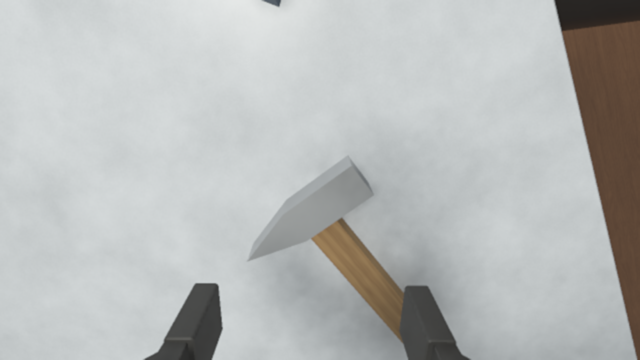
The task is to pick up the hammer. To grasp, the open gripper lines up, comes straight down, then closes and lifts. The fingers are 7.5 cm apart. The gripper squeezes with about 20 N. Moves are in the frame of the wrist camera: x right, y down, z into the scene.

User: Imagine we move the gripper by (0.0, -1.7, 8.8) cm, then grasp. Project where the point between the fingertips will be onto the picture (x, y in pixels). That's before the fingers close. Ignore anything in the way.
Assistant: (315, 232)

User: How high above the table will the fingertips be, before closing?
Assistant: 3.4 cm

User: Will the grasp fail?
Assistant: Yes.
